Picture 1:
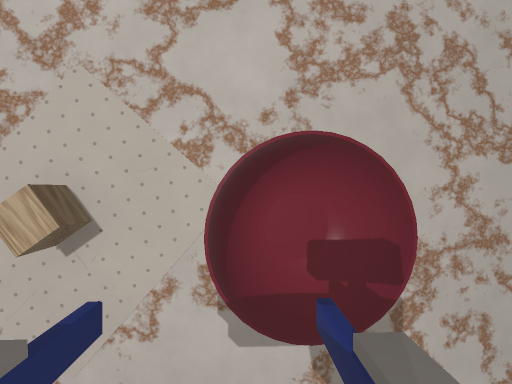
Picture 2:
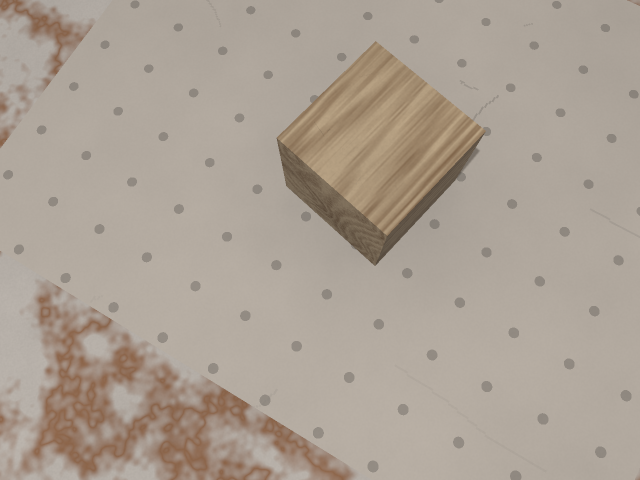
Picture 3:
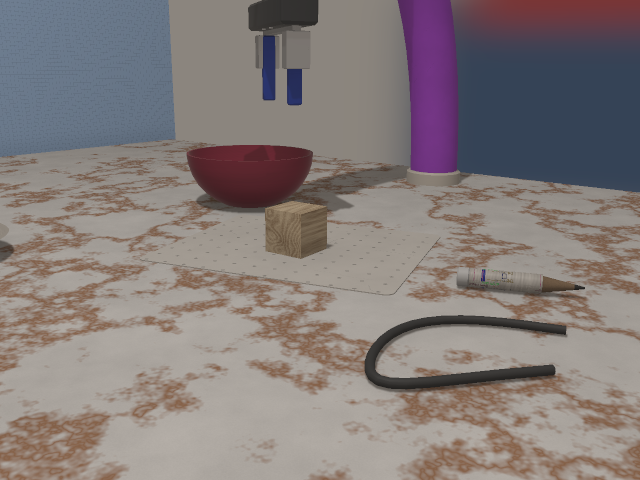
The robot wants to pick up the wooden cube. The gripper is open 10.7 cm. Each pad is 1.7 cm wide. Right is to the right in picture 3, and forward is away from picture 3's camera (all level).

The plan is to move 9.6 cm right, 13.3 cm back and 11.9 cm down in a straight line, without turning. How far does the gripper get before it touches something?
All the way
